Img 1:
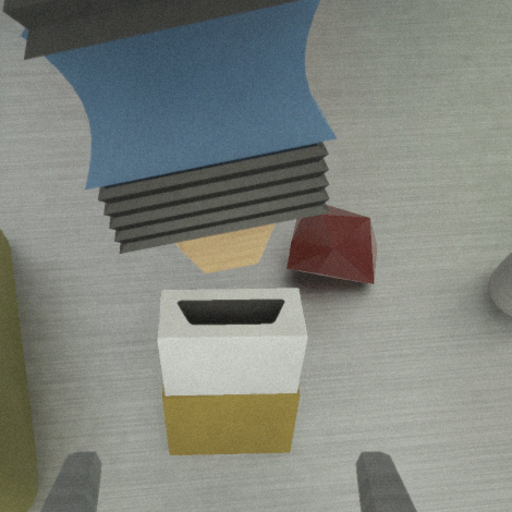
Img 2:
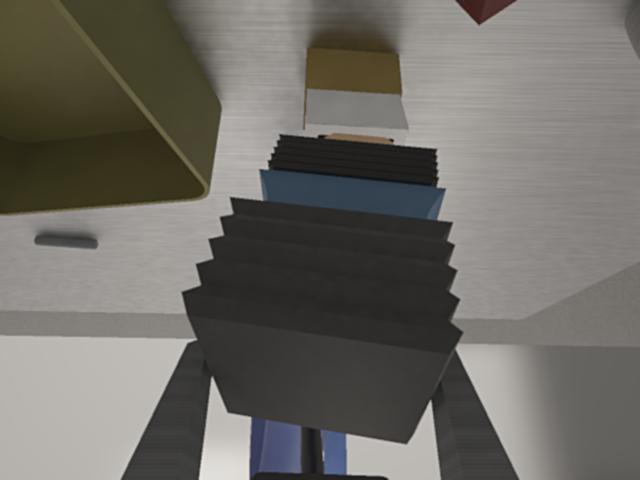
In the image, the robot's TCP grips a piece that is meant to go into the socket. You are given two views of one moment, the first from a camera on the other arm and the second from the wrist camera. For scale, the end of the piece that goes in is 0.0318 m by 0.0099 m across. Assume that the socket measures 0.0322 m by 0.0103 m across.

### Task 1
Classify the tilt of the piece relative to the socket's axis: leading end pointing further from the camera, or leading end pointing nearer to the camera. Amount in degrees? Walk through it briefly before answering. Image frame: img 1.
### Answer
If it were straight, the piece would be seen about 50° from end-on
It's seen about 51° from end-on
Its rear end leans 51 - 50 = 1° further from the camera, so its leading end points nearer to the camera
Answer: 1 degree nearer
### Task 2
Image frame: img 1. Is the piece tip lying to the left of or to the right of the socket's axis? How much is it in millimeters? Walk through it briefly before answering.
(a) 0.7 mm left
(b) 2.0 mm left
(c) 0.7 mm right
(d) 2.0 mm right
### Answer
Leading end at [230, 261], socket at [231, 311]
Gap along the axis ≈ 10.8 mm
Pushed straight in, it lands at [229, 288]
Its miss has a component of 2.2 px to the left
Scale that way ≈ 3.34 px/mm
Offset = 2.2 / 3.34 = 0.7 mm
Answer: a
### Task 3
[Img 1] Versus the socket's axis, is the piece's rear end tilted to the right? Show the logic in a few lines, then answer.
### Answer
Leading end at [230, 261]
50 mm back along its center line: [194, 85]
If it were straight, that would be at [234, 84]
The difference has a component of 39.9 px to the left
At about 4.6 px/mm, that's 39.9 / 4.6 = 8.7 mm
Its rear end leans asin(8.7 / 50) = 10° that way, so its leading end points to the right
Answer: No
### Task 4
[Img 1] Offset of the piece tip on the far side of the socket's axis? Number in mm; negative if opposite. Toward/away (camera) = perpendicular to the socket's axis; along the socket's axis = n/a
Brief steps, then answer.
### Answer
Img 1: leading end at [230, 261], socket at [231, 311]
Img 2: leading end at [359, 142], socket at [354, 146]
Let g be the gap along the axis, d the offset away from img 1's camera, and s the offset to the right in img 1
s ≈ -0.6 mm
In img 1 it looks 14.5 mm out along the axis: 0.69 g + 0.72 d = 14.5
In img 2 it looks -1.5 mm out along the axis: 0.58 g - 0.78 d + 0.22 s = -1.5
Solving: g = 10.8 mm, d = 9.8 mm
Answer: +9.8
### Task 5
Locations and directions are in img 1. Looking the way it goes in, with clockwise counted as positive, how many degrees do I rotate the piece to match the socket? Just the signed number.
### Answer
+4
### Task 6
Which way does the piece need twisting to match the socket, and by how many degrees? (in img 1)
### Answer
Clockwise, 4°
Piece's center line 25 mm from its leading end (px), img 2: [352, 181]
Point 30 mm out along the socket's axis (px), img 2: [359, 194]
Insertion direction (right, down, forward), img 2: [0.00, -0.74, 0.67]
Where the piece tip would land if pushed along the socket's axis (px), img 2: [357, 126]
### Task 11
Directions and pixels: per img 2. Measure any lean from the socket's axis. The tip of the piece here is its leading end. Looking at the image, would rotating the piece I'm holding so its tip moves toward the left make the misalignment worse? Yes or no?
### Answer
No
